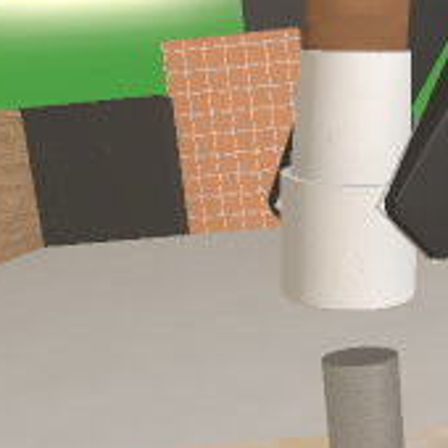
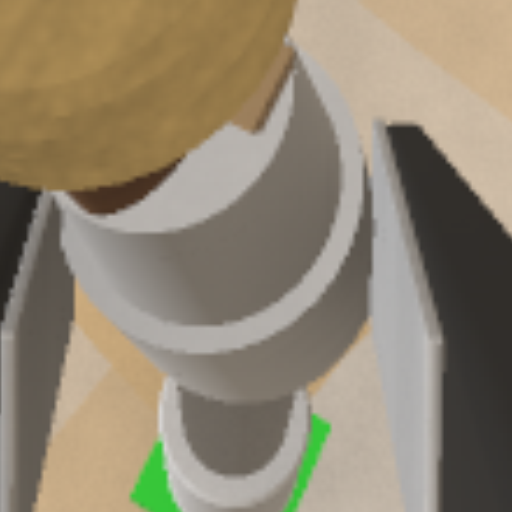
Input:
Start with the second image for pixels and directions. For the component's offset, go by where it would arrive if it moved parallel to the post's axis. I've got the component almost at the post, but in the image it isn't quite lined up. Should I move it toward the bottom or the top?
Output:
bottom

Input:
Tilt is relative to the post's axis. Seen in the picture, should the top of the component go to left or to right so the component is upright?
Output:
right
